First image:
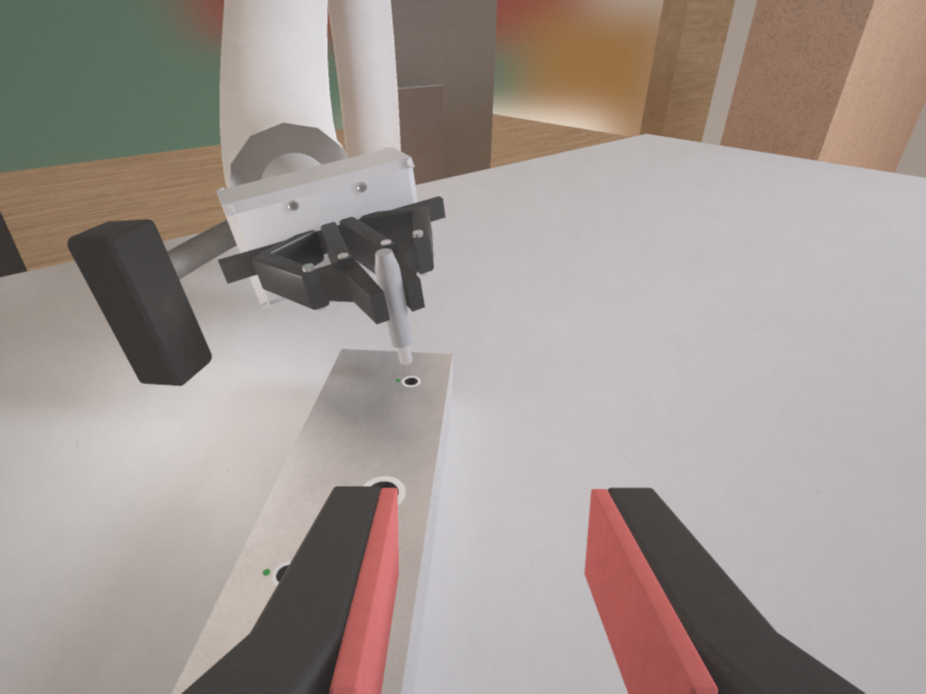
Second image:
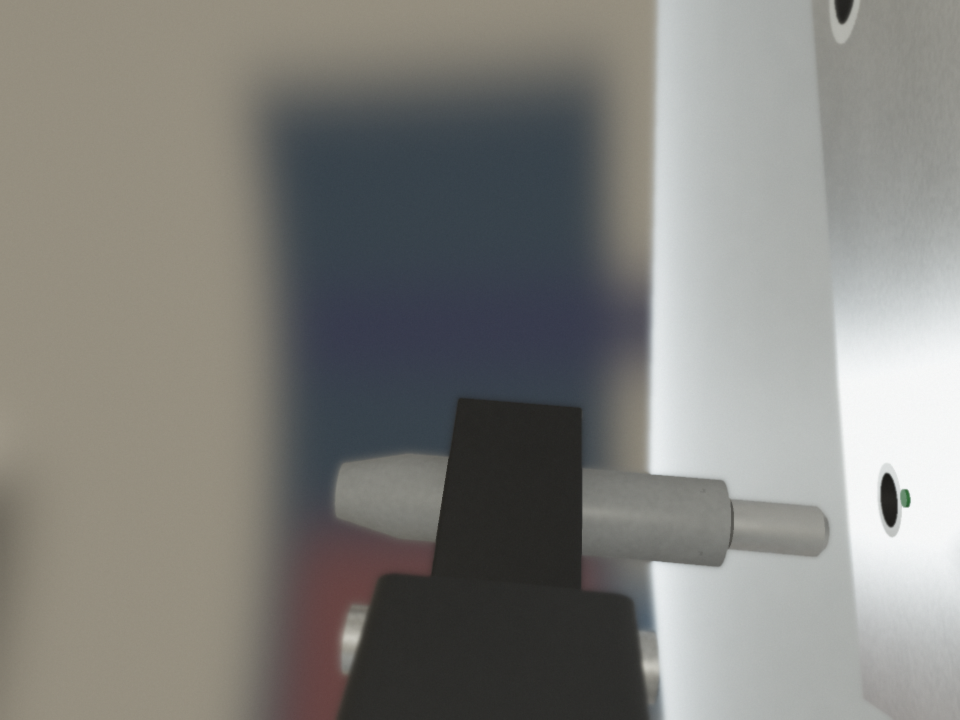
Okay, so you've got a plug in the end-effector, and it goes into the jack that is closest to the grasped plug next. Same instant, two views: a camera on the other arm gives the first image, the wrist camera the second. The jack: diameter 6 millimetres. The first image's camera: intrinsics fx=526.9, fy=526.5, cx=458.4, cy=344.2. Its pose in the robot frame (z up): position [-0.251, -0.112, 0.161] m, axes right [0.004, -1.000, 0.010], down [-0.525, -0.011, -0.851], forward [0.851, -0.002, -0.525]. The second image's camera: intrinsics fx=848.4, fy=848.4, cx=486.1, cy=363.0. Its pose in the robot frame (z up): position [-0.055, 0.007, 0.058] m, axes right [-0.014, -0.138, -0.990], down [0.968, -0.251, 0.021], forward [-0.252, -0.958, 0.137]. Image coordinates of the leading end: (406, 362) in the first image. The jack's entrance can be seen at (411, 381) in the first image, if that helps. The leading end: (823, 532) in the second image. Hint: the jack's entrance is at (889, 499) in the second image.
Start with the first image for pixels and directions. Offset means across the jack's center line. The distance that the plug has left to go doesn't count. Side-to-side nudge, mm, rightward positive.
1.6 mm
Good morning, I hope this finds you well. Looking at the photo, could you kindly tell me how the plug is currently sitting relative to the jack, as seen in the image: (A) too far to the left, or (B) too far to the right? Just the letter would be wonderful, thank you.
A
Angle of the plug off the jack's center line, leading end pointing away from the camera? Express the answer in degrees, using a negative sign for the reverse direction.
3
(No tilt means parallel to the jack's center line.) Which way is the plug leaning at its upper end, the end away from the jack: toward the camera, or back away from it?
Toward the camera
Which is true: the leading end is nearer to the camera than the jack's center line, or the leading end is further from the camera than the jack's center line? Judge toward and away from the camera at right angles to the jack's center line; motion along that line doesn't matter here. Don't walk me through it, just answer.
further
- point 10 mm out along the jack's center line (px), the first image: (410, 362)
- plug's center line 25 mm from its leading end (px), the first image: (396, 313)
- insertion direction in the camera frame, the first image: [-0.01, 0.85, 0.52]
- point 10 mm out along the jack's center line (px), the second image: (793, 499)
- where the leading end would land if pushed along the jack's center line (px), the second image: (898, 532)
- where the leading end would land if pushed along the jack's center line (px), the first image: (407, 376)
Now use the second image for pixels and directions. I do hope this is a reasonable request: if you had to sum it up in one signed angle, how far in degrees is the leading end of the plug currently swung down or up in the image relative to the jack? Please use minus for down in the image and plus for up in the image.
-5°
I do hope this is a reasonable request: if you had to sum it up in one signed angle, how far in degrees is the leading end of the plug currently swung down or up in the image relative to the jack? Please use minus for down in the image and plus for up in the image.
-5°
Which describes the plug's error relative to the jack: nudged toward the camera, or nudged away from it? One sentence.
It's nudged toward the camera.
